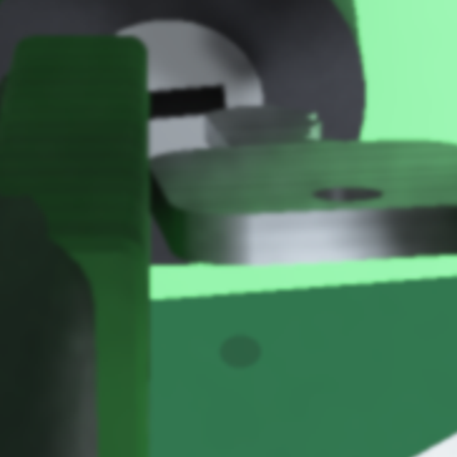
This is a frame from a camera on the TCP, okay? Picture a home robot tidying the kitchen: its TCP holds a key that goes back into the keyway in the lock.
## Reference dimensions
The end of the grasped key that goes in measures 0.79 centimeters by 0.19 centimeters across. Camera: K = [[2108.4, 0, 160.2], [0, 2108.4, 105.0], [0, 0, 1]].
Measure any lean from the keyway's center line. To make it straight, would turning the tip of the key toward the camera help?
Yes

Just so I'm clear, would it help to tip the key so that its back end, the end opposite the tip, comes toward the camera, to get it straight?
No

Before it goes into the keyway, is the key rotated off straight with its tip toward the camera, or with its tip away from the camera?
It's rotated with its tip away from the camera.

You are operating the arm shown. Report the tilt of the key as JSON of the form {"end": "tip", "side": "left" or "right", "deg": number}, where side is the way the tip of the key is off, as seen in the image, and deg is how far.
{"end": "tip", "side": "left", "deg": 8}

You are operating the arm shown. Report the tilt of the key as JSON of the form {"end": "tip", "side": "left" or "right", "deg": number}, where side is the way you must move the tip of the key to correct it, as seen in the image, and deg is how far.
{"end": "tip", "side": "right", "deg": 8}

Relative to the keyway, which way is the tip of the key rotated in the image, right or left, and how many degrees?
Left, 8 degrees

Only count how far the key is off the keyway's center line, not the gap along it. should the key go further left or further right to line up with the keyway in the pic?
further left

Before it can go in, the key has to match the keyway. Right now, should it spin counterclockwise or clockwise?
counterclockwise

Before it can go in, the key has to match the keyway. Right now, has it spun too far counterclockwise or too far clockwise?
clockwise

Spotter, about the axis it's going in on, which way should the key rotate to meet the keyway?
Counterclockwise
